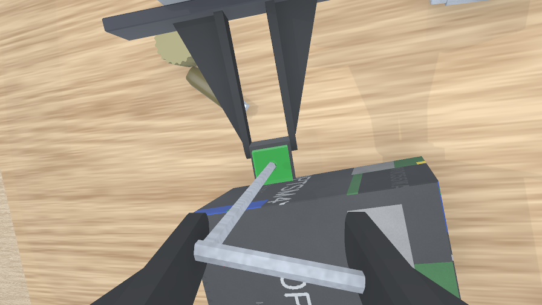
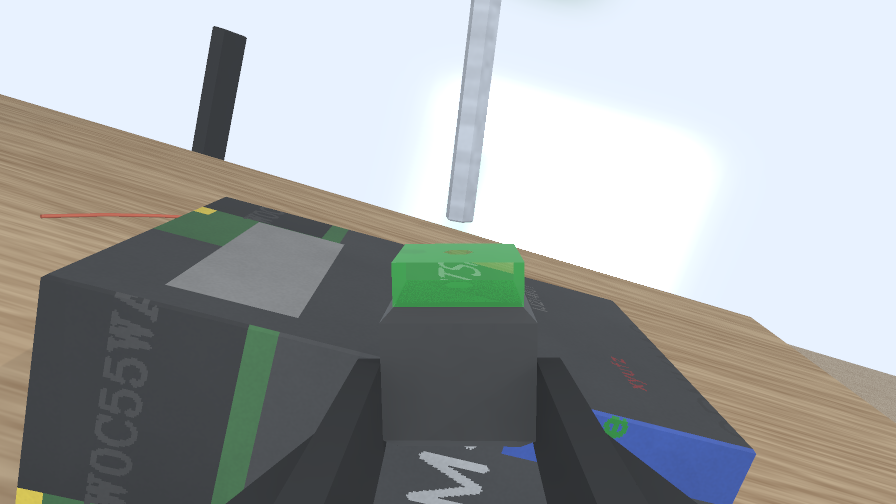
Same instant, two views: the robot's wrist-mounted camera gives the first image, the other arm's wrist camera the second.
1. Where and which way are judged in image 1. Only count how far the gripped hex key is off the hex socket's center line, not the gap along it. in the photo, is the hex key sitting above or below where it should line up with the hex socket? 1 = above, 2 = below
1
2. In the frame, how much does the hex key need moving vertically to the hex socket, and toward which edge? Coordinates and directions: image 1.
1.3 mm, toward the bottom edge
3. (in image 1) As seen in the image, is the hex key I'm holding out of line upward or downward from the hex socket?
upward
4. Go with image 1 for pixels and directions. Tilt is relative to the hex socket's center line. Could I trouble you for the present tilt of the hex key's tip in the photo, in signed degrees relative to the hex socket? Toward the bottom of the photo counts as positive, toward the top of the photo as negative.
+2°
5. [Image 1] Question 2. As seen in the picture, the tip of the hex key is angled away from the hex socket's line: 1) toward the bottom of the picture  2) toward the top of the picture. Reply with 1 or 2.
1
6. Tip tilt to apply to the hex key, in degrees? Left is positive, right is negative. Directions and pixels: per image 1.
+8°
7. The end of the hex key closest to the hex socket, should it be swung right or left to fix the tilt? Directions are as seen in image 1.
It should be swung left.
